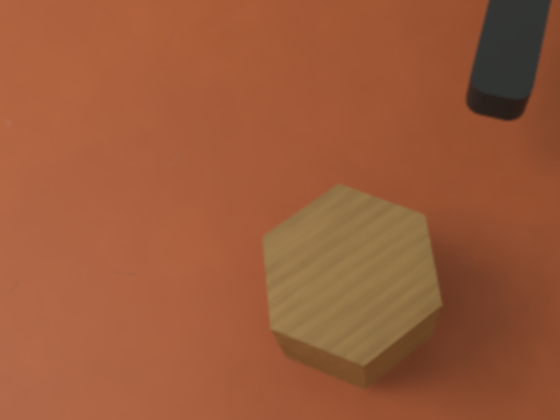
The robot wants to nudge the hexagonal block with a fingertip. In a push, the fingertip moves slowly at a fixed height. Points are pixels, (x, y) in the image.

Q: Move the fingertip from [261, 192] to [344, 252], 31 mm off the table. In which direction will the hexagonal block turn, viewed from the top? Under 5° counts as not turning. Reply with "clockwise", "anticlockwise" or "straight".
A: clockwise
